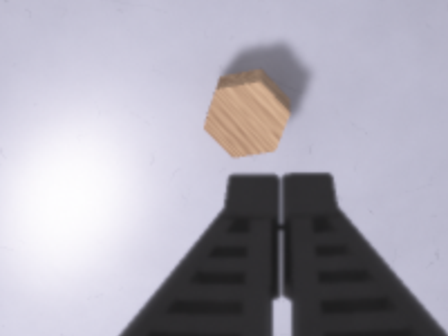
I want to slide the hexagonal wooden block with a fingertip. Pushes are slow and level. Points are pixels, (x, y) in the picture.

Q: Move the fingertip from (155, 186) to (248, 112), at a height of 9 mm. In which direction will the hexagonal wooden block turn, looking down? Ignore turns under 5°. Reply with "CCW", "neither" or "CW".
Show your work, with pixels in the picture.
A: In the picture, it goes mostly right.
The center of mass is at (247, 113).
The push's line passes through the center of mass.
Pushing right, through the center of mass, slides it with almost no turn.
Answer: neither
